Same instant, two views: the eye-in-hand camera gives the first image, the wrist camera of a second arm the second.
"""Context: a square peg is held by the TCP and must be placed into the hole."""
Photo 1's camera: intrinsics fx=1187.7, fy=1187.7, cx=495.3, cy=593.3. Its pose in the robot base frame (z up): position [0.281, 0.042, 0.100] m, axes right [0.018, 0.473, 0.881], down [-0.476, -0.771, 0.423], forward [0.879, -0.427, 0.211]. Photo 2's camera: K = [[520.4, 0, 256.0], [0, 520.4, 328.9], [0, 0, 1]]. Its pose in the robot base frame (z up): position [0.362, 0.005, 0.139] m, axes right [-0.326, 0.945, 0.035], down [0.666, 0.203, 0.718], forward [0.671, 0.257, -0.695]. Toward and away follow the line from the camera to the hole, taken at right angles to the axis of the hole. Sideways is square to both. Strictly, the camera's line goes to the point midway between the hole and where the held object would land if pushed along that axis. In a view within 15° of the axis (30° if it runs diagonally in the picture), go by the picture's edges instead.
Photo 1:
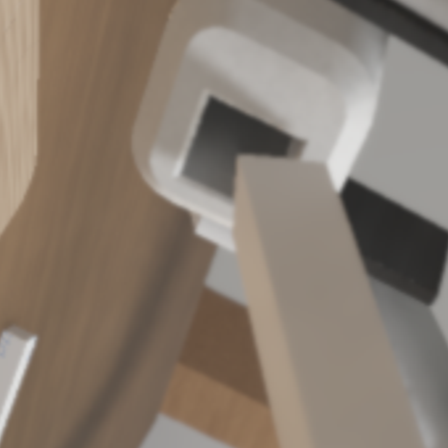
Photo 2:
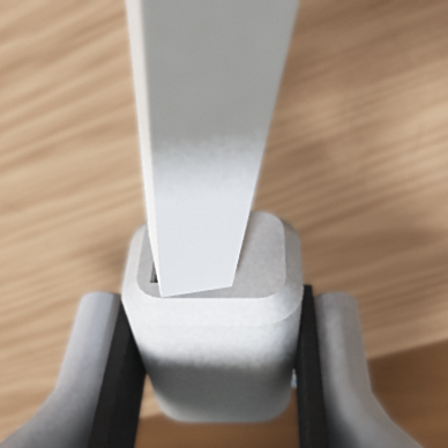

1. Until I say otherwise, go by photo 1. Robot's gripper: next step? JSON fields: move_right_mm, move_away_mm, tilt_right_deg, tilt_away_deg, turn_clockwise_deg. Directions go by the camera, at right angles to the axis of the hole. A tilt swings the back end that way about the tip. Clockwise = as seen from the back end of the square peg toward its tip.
{"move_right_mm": -4.5, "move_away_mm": -0.3, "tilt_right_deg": -16, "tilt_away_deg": 7, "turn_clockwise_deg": 14}
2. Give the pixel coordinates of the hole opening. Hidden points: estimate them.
(239, 159)
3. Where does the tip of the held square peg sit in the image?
(278, 197)
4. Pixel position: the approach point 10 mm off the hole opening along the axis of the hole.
(220, 216)
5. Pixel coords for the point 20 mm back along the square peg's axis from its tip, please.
(312, 316)
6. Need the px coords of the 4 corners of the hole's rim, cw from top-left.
(207, 95), (303, 142), (269, 218), (177, 176)
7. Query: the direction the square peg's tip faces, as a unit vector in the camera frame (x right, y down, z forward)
[-0.26, -0.73, 0.63]
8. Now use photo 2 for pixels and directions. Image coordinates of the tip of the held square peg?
(190, 261)
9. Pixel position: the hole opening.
(194, 252)
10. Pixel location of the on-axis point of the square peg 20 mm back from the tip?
(195, 154)
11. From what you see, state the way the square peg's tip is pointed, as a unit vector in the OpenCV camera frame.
[-0.14, 0.34, 0.93]
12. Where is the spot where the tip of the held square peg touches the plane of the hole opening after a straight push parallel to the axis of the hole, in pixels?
(192, 278)
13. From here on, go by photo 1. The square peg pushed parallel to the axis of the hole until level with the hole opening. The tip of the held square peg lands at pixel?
(283, 179)
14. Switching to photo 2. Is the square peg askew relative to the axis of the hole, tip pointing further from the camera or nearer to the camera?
Further
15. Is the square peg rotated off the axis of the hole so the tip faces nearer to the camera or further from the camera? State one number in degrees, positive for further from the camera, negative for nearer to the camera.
16
